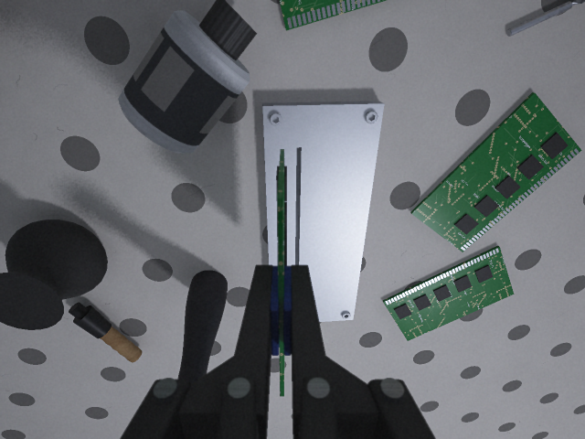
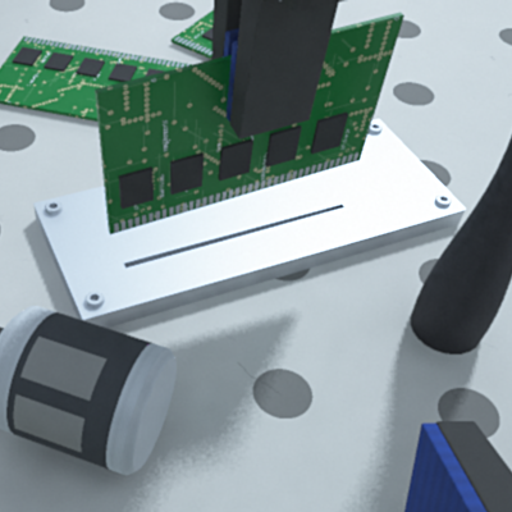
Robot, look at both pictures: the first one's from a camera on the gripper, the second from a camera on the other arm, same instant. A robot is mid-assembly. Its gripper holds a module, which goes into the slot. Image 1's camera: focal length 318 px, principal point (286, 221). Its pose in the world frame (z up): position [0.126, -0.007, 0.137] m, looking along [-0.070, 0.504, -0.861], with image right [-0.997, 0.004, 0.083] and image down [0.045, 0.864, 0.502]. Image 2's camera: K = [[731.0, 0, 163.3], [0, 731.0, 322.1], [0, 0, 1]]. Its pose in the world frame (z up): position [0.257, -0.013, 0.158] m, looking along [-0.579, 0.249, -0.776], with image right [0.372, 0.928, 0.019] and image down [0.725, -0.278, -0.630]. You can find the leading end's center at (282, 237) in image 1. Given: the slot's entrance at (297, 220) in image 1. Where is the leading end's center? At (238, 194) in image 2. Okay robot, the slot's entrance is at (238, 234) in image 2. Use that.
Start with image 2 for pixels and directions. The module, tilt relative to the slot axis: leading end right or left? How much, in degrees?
0.2° right

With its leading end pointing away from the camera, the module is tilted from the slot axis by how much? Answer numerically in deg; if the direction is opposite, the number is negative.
5.6

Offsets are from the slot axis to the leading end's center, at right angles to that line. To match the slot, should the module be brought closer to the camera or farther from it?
Farther

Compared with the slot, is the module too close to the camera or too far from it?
Too close
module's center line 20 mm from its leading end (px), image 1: (282, 263)
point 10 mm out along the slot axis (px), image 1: (300, 230)
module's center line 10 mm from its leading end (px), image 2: (241, 169)
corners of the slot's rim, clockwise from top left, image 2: (126, 262), (339, 204), (342, 208), (129, 267)
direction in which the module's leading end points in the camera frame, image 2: [0.00, 0.55, 0.83]
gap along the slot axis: 27.0 mm
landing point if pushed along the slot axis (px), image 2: (230, 260)
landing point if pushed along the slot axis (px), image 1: (279, 208)
